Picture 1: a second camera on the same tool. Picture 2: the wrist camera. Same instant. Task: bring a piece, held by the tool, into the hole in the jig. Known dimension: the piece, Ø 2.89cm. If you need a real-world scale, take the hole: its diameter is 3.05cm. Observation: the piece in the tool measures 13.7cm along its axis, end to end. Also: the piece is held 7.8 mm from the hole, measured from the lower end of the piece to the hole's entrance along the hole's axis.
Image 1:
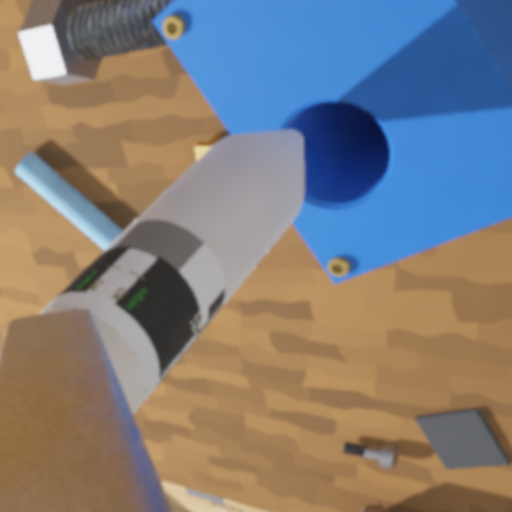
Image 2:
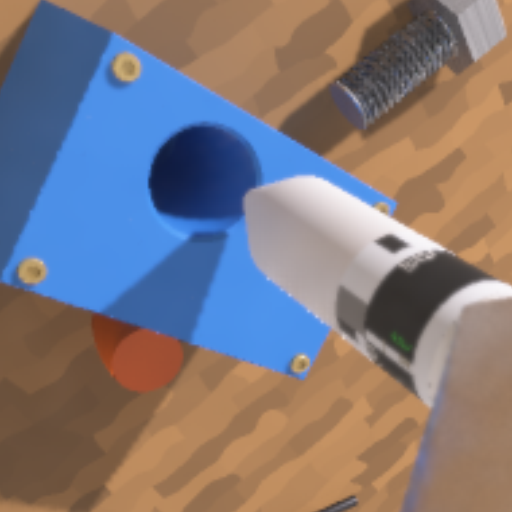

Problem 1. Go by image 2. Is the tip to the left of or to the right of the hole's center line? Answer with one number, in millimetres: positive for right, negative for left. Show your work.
Tip at (255, 201), hole at (206, 184)
Gap along the axis ≈ 7.8 mm
Pushed straight in, it lands at (243, 193)
Its miss has a component of 35.2 px right
Scale that way ≈ 3.45 px/mm
Offset = 35.2 / 3.45 = 10.2 mm
So: 10.2

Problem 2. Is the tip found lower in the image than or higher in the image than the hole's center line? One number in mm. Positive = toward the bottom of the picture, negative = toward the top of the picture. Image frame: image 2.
4.8

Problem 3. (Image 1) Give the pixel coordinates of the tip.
(291, 141)

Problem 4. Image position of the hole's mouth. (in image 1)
(331, 156)

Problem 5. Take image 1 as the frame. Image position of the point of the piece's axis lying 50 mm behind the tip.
(205, 234)

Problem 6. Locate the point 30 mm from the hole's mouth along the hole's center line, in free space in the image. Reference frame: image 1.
(286, 210)

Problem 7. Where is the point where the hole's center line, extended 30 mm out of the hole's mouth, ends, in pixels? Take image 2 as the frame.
(254, 217)

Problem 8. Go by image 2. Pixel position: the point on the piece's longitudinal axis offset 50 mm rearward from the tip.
(348, 264)

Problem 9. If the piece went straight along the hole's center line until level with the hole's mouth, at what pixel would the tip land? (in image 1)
(302, 128)
